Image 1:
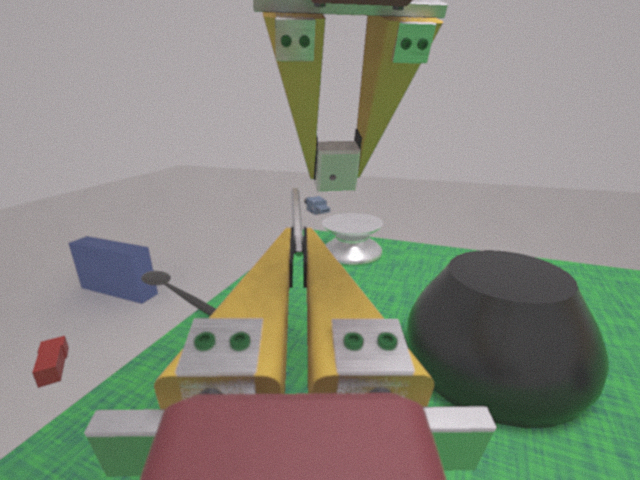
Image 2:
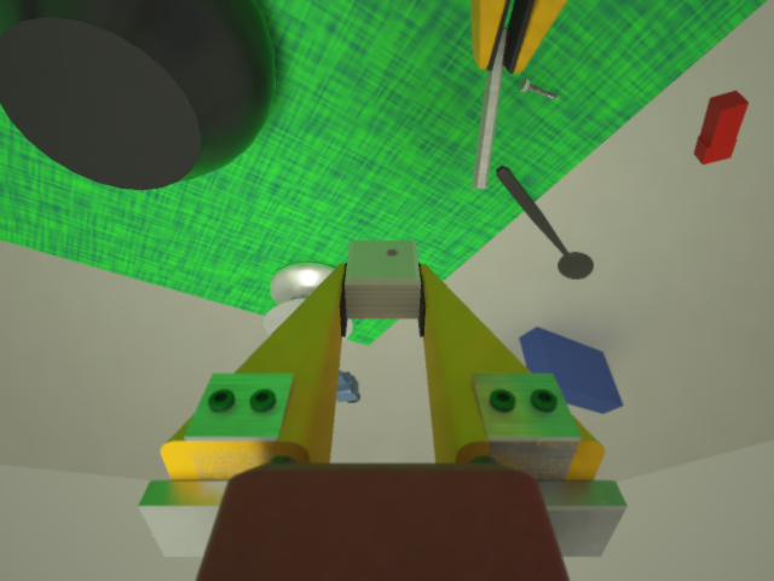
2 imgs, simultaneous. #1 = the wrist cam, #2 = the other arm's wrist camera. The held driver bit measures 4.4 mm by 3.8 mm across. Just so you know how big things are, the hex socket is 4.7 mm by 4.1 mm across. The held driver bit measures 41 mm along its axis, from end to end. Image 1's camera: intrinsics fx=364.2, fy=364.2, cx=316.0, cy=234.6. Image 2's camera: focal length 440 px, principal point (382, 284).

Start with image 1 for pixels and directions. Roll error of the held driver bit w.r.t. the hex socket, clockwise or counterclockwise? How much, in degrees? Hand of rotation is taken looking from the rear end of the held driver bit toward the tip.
Hard to tell from this view: somewhere between 24° clockwise and 12° counterclockwise. A closer look or another angle would help.
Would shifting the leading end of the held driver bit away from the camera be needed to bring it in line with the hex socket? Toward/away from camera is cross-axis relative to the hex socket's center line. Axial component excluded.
yes
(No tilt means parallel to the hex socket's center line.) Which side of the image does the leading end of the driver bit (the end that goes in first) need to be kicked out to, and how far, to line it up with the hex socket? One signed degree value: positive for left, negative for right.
7°
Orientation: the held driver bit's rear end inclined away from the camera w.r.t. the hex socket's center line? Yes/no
yes
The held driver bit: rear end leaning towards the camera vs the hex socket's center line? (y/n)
no
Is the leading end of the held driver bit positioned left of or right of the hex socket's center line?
left
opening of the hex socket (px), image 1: (332, 177)
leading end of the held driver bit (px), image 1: (295, 190)
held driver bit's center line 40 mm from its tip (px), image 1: (299, 252)
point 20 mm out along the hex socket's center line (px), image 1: (339, 193)
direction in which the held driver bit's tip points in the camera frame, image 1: [-0.08, -0.76, 0.65]
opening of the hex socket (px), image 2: (392, 252)
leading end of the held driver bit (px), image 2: (479, 188)
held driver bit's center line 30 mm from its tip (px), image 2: (494, 74)
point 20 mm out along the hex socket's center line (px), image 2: (393, 199)
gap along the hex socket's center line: 27.3 mm
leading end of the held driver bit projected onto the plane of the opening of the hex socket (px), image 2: (468, 264)
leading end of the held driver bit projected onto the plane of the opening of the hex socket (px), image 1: (290, 167)
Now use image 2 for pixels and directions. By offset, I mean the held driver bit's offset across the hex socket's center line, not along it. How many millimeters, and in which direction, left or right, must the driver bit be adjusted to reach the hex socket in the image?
25.7 mm, left
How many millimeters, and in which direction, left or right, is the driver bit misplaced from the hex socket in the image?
25.7 mm, right
